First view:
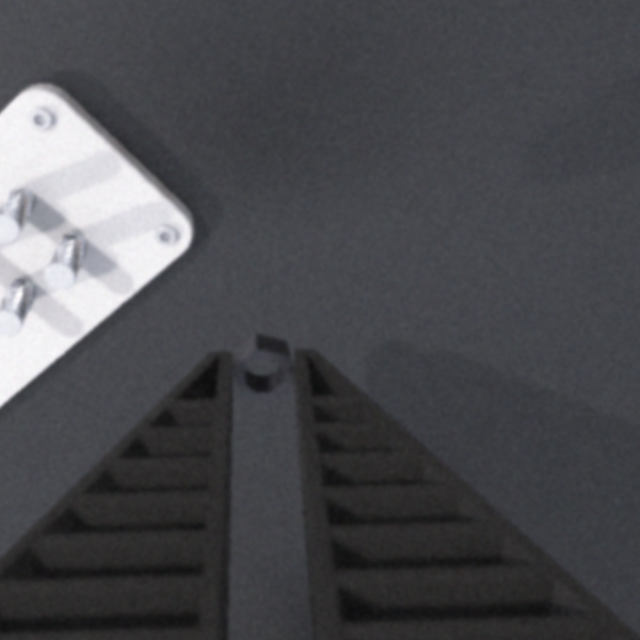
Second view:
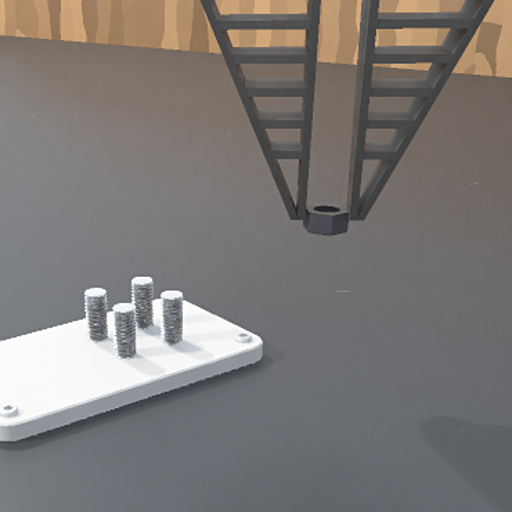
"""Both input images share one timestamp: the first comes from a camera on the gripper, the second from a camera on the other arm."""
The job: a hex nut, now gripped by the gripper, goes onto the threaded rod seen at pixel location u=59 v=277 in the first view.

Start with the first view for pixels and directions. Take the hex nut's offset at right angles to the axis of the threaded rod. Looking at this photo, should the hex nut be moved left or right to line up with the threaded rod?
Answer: It should be moved left.

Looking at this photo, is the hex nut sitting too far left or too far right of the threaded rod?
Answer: It's sitting too far right.

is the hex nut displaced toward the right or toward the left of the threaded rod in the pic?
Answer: toward the right
